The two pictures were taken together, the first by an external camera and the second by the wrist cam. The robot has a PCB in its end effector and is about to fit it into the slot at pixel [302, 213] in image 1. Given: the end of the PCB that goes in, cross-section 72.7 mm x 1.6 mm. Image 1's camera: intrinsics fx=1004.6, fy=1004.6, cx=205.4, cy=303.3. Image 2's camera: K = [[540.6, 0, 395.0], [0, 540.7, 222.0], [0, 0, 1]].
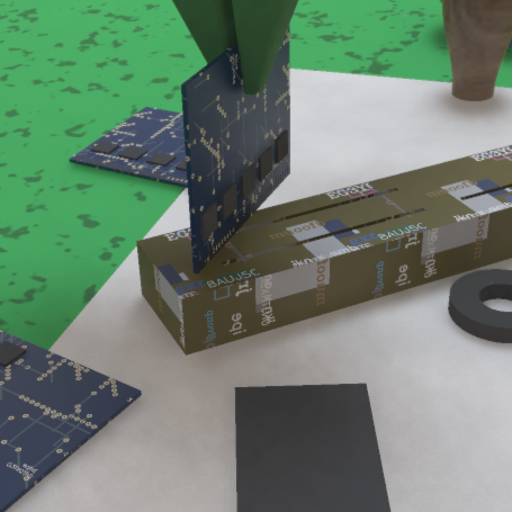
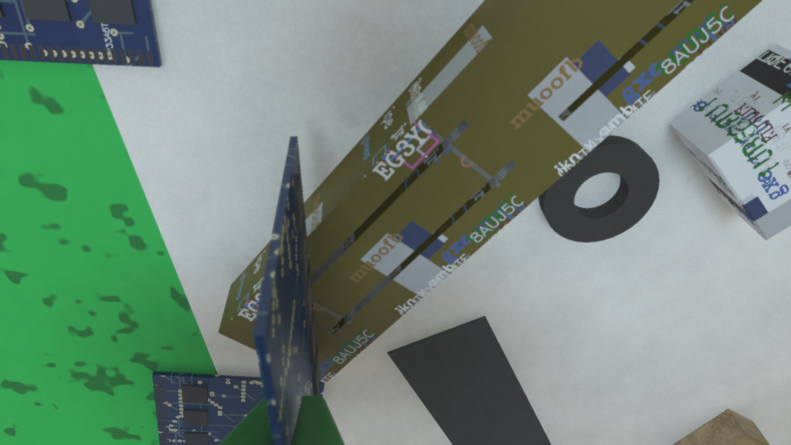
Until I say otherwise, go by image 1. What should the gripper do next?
Roll the PCB 40 deg clockwise, as seen from its back end. Shift the PCB 18.8 mm to the right and 3.7 mm away from the viewer. Then slide it straight in.
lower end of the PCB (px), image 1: [245, 219]
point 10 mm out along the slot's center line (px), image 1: [302, 186]
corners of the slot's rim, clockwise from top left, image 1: [203, 237], [392, 188], [396, 190], [205, 240]
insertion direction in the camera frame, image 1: [0.05, 0.83, 0.55]
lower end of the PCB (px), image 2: [306, 261]
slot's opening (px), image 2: [365, 225]
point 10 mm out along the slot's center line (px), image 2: [366, 249]
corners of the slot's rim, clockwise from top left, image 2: [460, 123], [466, 128], [288, 308], [282, 305]
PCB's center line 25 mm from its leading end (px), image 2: [299, 331]
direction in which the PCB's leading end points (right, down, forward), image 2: [-0.07, -0.57, 0.82]
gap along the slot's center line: 0.2 mm
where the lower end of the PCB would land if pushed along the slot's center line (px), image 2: [306, 260]
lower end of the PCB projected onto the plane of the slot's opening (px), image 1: [245, 220]
